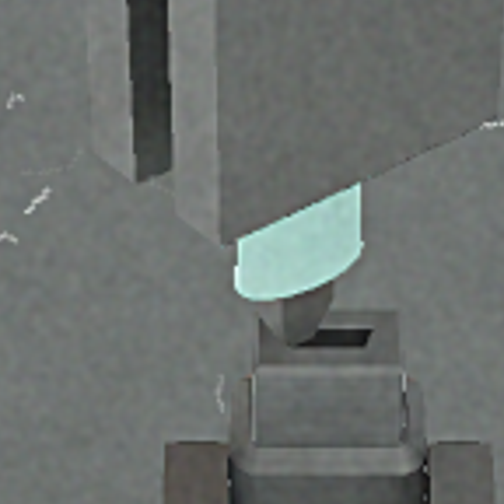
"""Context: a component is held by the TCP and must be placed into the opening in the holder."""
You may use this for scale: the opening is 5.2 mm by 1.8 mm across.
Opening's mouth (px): (328, 337)
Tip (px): (299, 339)
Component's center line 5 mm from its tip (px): (299, 271)
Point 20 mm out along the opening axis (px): (332, 77)
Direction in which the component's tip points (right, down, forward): [0.00, 0.80, 0.61]
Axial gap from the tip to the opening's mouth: 1.1 mm
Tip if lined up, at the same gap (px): (329, 324)
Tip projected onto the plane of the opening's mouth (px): (299, 352)
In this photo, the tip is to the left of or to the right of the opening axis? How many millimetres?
1.7 mm left
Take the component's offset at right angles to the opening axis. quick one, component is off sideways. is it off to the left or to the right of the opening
to the left
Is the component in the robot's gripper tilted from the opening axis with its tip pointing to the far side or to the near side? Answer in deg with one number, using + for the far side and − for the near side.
-7
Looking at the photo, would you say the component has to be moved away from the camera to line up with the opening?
Yes
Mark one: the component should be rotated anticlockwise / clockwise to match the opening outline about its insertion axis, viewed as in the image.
clockwise
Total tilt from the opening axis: 7°
